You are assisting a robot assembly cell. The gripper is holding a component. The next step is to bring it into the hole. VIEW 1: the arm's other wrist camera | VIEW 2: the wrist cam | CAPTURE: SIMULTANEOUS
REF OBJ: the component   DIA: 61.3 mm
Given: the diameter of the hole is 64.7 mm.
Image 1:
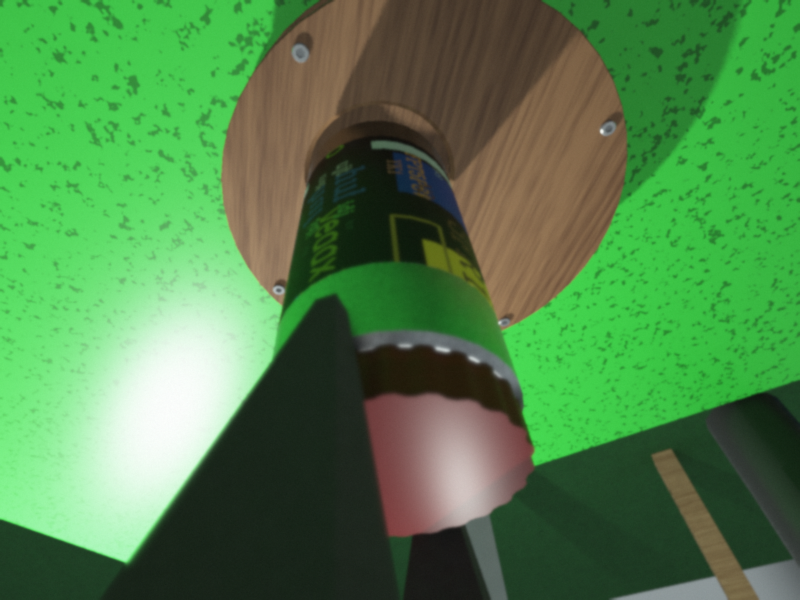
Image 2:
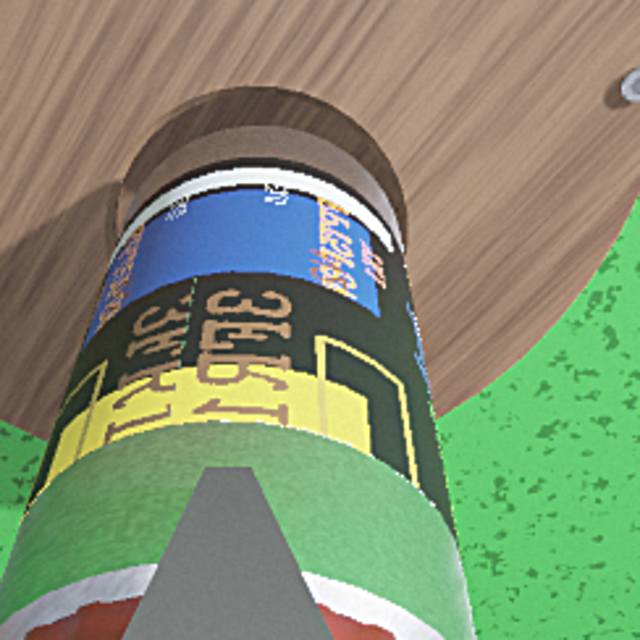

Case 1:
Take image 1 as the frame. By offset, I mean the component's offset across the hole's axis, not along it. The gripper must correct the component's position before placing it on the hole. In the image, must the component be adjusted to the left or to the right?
To the right

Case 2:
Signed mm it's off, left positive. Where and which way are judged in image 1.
1.4 mm

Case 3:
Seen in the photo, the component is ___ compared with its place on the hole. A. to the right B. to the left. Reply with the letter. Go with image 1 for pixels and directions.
B
